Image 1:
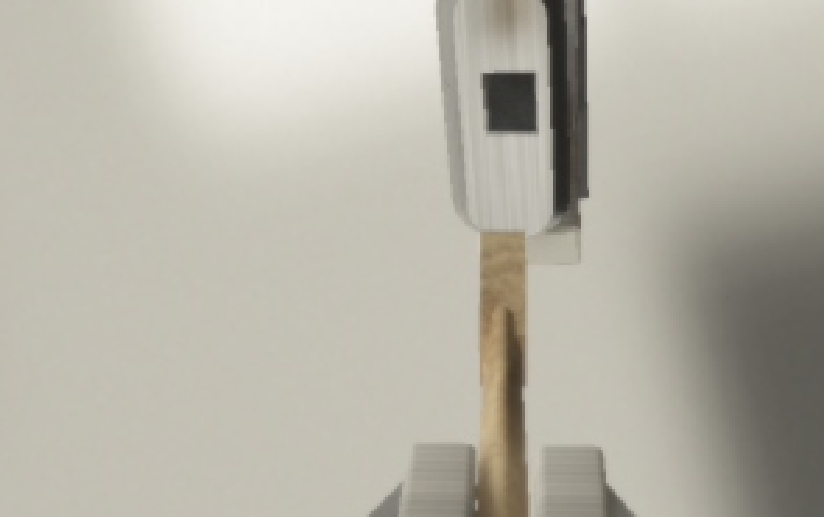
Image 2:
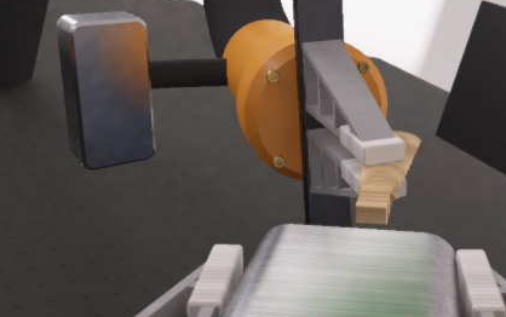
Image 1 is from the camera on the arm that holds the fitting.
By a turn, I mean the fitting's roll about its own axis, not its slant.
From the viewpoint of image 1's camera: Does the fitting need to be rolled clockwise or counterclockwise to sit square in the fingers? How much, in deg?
Clockwise, 2°
